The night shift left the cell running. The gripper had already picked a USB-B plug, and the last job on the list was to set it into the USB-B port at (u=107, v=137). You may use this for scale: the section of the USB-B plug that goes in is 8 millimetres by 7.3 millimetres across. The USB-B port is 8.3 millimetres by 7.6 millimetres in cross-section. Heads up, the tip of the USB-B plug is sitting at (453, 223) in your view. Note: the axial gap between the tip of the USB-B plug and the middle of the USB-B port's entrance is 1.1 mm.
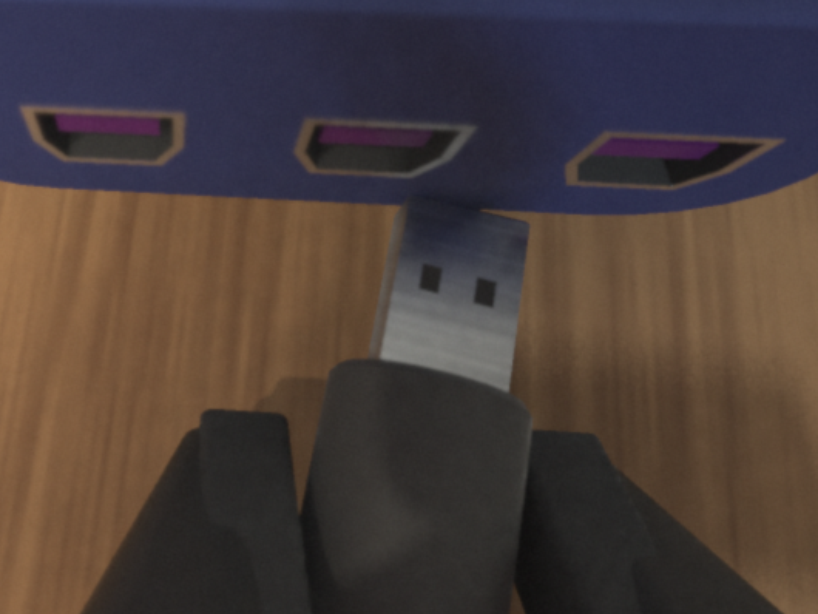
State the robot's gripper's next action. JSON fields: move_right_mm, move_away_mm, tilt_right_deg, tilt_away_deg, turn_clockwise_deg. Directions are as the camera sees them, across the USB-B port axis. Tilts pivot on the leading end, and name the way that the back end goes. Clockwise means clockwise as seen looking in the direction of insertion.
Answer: {"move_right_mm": -22.7, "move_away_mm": -13.6, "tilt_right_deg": 12, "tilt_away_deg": 4, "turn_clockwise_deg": -1}
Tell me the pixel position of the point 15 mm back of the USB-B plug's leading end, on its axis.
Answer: (419, 433)
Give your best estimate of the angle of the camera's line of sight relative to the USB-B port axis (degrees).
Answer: 68
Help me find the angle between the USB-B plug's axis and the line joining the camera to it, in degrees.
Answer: 68
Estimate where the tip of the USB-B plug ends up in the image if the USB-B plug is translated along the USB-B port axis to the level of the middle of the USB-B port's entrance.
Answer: (452, 209)
